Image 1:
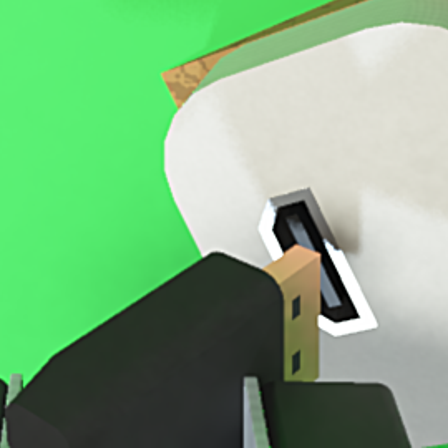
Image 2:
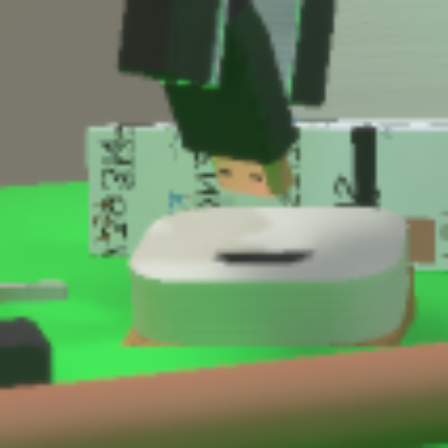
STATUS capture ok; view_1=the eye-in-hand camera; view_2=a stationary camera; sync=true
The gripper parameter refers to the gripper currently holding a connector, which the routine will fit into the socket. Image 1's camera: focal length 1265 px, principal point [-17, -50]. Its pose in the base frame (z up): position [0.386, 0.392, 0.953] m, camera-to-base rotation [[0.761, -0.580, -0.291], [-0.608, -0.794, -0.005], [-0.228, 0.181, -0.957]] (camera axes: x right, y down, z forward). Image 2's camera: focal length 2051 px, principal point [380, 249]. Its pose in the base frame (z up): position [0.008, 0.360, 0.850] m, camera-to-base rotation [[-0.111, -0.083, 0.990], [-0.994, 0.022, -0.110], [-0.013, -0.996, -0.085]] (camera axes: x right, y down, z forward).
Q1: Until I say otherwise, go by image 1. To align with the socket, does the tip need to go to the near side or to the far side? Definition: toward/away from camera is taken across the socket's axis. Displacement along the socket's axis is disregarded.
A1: far side

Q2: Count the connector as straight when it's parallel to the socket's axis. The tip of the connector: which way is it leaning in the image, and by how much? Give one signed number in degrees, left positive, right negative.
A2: -20.1°

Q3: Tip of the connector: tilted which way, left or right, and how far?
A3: 20.1° to the right

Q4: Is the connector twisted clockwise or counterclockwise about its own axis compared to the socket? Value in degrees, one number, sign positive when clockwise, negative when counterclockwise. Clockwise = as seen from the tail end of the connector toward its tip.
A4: 26.1

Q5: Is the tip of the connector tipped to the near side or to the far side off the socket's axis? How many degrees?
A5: near side, 8.6°

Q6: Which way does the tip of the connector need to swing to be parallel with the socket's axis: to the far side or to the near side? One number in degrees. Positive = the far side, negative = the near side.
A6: 8.6
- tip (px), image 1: [301, 307]
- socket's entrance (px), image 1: [311, 264]
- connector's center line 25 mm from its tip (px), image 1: [136, 430]
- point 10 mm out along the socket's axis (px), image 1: [290, 312]
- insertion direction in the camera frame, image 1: [0.43, -0.28, 0.86]
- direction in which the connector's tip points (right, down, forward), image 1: [0.73, -0.25, 0.63]
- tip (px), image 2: [253, 186]
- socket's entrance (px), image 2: [262, 258]
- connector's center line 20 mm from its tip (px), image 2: [224, 90]
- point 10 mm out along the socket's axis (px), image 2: [259, 201]
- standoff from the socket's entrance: 12 mm
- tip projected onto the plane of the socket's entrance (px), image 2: [257, 253]
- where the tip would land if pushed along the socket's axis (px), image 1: [325, 249]
